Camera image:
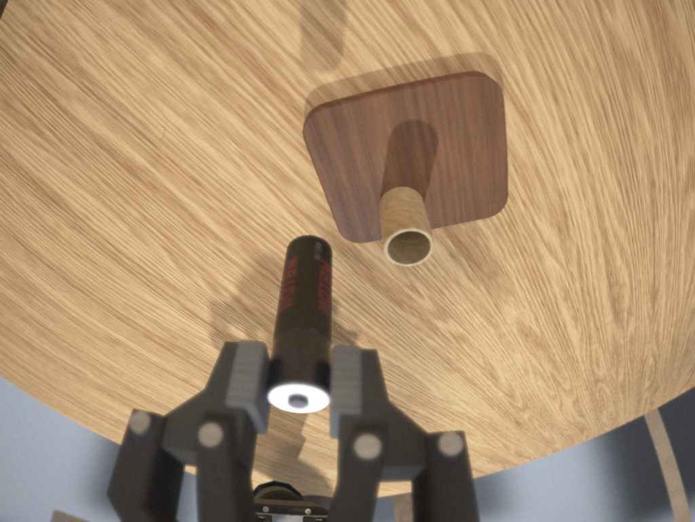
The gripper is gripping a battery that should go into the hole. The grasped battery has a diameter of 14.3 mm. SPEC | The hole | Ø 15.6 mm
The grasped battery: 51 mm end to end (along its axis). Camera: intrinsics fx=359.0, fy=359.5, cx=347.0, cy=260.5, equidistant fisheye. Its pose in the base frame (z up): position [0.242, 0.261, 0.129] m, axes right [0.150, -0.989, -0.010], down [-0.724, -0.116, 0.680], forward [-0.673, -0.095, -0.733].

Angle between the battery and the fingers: 3°
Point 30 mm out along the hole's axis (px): (420, 315)

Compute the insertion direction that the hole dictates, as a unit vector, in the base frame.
[0.00, 0.00, -1.00]
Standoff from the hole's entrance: 0.0123 m

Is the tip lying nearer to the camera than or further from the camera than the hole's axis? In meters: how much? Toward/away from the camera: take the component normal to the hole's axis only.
0.0102 m nearer

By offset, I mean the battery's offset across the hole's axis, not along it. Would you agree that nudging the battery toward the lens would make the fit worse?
Yes
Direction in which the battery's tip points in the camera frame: [-0.02, -0.65, 0.76]
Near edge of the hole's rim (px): (410, 231)
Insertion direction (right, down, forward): [0.01, -0.68, 0.73]
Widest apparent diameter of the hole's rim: 43 px
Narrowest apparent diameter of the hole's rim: 33 px
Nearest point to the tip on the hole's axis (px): (413, 272)
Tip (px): (309, 252)
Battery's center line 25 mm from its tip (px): (304, 313)

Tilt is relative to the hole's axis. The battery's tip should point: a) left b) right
b

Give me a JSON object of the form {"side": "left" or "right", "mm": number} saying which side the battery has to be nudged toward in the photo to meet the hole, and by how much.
{"side": "right", "mm": 33.0}

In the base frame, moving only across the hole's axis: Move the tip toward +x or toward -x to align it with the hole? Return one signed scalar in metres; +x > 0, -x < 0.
-0.0034
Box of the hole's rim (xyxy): [387, 231, 430, 264]
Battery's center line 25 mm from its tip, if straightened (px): (301, 316)
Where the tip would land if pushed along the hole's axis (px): (312, 228)

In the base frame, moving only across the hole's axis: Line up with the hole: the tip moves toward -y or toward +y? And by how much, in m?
0.0344 m -y

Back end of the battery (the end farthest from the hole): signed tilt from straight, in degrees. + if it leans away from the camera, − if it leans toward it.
-2°

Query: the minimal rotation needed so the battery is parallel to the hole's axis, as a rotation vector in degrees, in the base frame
[-2, -2, 0]
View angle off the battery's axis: 40°
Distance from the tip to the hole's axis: 0.0346 m
